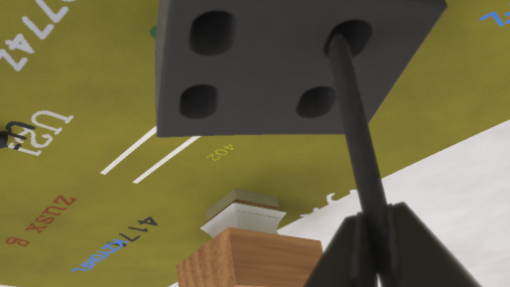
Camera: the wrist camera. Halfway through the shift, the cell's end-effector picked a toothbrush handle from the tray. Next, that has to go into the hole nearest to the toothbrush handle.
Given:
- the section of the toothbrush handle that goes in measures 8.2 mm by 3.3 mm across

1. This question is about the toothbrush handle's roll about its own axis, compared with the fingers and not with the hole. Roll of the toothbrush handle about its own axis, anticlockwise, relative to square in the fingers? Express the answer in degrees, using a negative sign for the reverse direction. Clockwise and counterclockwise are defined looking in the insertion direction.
-32
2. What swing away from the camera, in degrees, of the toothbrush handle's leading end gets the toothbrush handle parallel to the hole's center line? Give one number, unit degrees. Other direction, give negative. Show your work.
Leading end at [335, 40]
50 mm back along its center line: [378, 226]
If it were straight, that would be at [379, 226]
The difference has a component of 0.3 px nearer to the camera
At about 1.69 px/mm, that's 0.3 / 1.69 = 0.2 mm
Its rear end leans asin(0.2 / 50) = 0° that way
Final answer: 0
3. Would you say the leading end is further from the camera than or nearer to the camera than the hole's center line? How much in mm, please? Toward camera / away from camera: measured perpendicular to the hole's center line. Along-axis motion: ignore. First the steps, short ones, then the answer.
Leading end at [335, 40], hole at [347, 40]
Gap along the axis ≈ 0.2 mm
Pushed straight in, it lands at [335, 39]
Its miss has a component of 3.6 px nearer to the camera
Scale that way ≈ 2.54 px/mm
Offset = 3.6 / 2.54 = 1.4 mm
Final answer: 1.4 mm nearer
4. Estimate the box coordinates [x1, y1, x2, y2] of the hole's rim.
[323, 19, 372, 60]
